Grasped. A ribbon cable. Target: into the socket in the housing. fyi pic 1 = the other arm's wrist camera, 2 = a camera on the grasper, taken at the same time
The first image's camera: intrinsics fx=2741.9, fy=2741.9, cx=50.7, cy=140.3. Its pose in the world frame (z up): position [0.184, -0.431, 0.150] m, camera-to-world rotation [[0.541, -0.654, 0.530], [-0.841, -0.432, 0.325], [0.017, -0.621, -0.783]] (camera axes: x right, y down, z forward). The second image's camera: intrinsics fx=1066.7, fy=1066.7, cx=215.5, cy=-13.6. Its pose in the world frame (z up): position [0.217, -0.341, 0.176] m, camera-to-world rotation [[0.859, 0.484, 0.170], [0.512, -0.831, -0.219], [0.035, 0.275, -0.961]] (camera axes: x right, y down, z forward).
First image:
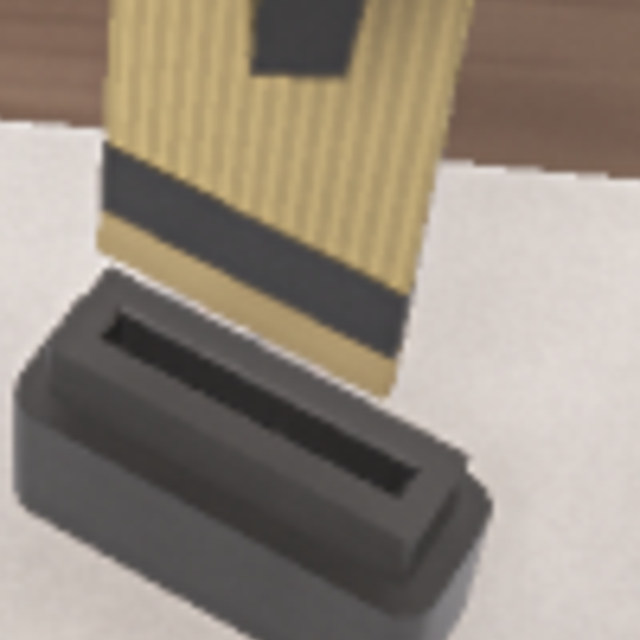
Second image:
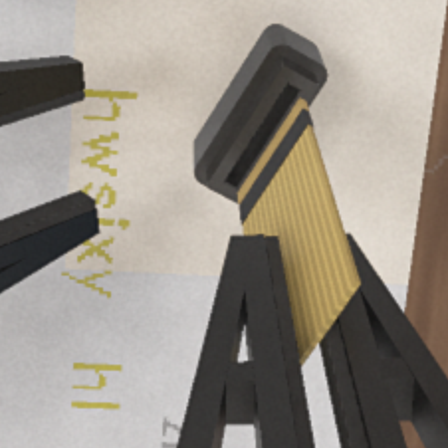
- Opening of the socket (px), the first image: (256, 399)
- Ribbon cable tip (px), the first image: (242, 318)
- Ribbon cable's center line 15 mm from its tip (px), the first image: (263, 153)
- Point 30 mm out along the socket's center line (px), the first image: (302, 67)
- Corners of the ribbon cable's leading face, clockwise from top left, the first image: (107, 237), (394, 387), (384, 402), (96, 251)
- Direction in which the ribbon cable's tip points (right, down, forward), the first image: [-0.02, 0.62, 0.78]
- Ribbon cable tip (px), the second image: (271, 147)
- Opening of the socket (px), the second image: (262, 137)
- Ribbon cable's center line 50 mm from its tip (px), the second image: (309, 337)
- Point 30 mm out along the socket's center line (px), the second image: (279, 228)
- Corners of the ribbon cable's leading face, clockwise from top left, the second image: (299, 97), (306, 101), (243, 196), (237, 193)
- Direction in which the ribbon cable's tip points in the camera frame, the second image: [-0.04, -0.28, 0.96]
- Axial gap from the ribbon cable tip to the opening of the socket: 7 mm
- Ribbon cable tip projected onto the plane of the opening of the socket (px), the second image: (267, 129)
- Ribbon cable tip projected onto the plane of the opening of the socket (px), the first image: (234, 386)

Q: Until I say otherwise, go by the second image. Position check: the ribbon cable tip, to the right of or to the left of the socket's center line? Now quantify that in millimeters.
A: Right, 1 mm

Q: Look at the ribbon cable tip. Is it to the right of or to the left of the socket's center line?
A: Right

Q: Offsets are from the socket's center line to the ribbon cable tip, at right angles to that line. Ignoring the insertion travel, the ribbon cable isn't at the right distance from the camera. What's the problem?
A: It's too close to the camera.

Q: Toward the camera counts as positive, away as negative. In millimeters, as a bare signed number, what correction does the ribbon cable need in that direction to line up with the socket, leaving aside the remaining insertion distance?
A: -1

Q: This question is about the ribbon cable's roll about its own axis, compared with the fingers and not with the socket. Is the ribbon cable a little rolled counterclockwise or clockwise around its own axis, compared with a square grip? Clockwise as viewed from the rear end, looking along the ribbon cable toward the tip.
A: Clockwise

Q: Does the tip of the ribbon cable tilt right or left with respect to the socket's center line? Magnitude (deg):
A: 0°

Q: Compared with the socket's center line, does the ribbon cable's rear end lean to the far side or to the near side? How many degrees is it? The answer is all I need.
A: 0°
